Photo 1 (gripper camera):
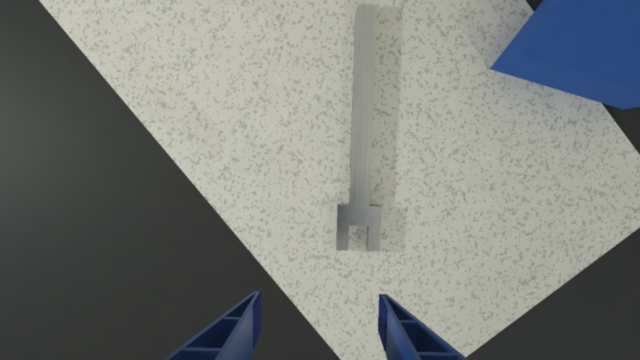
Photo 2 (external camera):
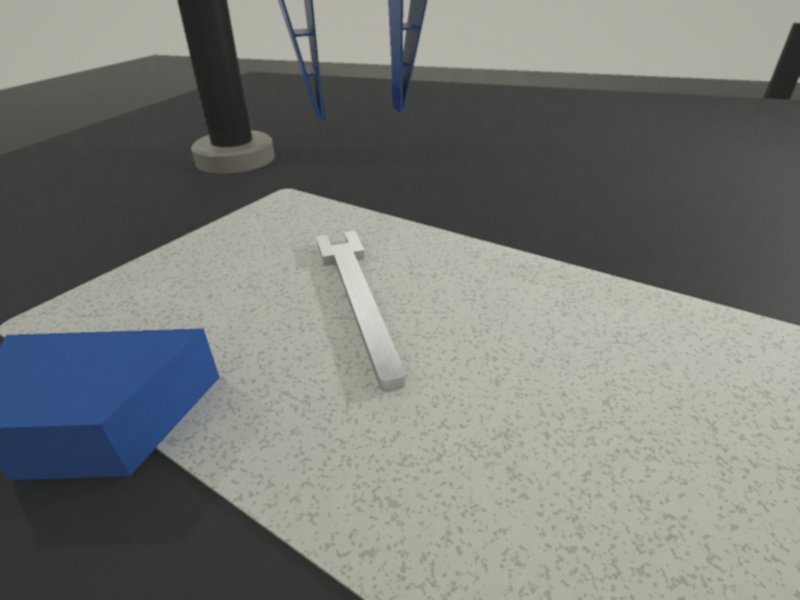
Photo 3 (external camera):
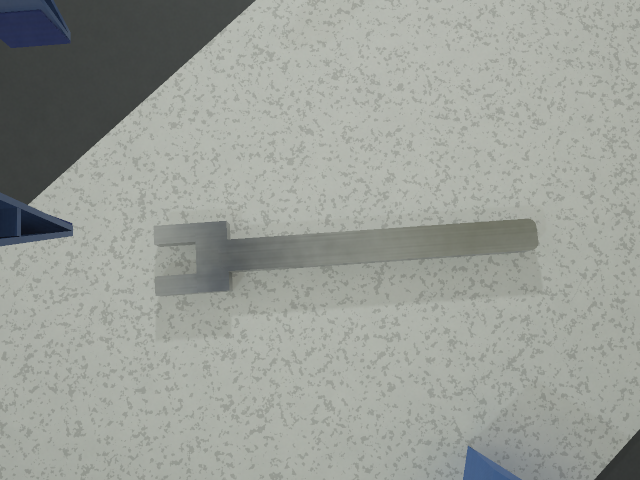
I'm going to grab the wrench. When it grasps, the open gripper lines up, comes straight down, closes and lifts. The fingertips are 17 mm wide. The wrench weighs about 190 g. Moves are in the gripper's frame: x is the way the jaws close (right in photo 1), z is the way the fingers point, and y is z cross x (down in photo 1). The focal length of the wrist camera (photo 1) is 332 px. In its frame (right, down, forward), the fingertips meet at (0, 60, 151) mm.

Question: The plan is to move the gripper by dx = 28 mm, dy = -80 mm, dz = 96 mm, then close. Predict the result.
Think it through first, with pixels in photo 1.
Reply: Open fingertips: (325, 141) and (398, 142)
Their height above the table: 3 mm
Way in: clear.
The fingers overlap it by 6 mm from their tips.
Width at the pads: 13 mm
Once gripped, the pads press on it head-on.
Weight: about 190 g
Center of mass: (361, 142), 1 mm horizontally from the middle of where it's gripped
The pads can hold that.
Answer: It's held firmly, and lifts cleanly.

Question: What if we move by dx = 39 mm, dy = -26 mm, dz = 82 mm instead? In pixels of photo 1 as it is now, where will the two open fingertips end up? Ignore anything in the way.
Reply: (339, 219) and (416, 221)

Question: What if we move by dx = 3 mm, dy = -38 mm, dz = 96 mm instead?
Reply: (289, 199) and (361, 200)

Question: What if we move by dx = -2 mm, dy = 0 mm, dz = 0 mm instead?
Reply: (257, 309) and (373, 312)
